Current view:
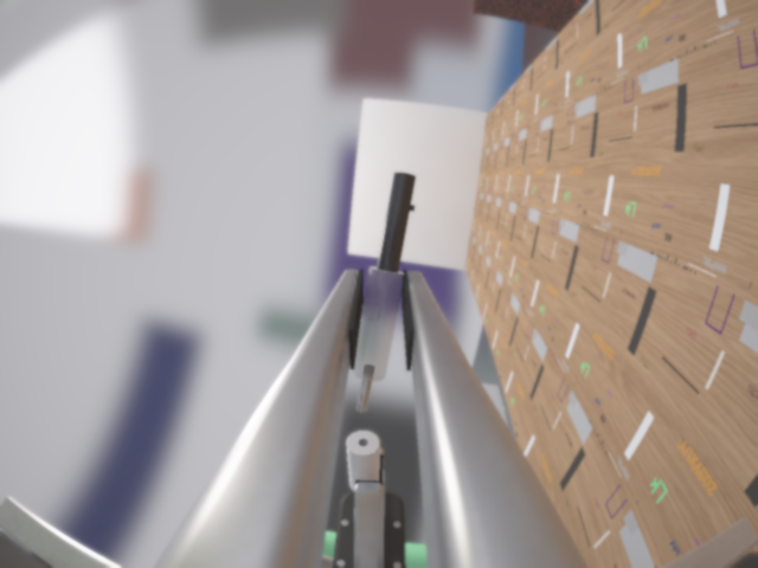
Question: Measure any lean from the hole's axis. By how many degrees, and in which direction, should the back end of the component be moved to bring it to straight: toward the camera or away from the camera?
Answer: 18°, toward the camera
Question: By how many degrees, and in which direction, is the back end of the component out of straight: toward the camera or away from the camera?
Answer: 18°, away from the camera
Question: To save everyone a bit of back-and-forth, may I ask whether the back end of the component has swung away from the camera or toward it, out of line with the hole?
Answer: Away
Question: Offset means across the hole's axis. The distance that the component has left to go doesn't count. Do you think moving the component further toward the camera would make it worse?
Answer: Yes
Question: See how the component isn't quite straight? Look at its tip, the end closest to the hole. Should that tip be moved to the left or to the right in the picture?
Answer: Right
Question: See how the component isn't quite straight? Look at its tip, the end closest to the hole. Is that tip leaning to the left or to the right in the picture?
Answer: Left
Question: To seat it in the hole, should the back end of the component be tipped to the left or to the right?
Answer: left
